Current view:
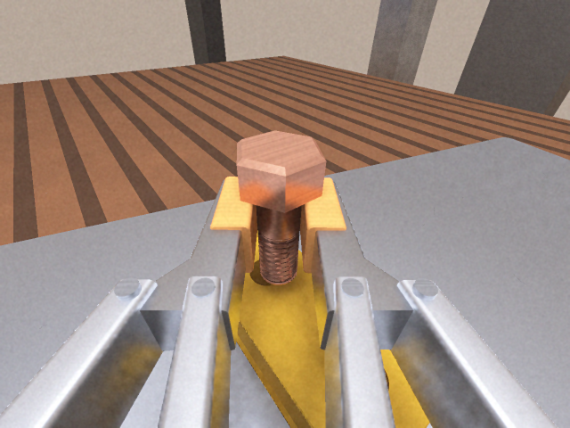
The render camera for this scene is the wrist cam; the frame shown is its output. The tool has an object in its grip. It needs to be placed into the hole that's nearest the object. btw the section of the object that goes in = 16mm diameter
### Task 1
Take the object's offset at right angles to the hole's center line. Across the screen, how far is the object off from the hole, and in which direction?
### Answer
4.9 mm to the right
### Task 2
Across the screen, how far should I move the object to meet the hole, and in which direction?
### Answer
4.9 mm to the left
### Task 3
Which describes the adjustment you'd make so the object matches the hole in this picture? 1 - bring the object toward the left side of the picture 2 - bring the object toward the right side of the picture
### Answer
1
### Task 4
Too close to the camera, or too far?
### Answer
Too close.
